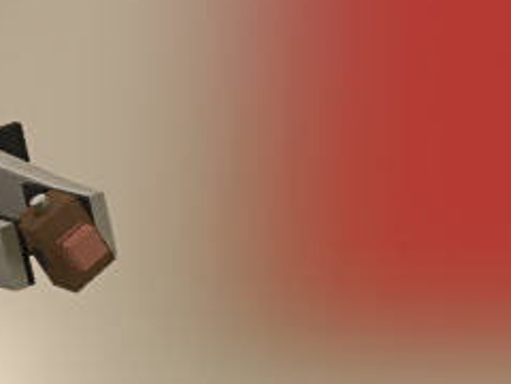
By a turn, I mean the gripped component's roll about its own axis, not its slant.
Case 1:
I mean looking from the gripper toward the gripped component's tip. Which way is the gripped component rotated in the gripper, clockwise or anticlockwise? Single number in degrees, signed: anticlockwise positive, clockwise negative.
-21.7
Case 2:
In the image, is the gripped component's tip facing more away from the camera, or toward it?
toward
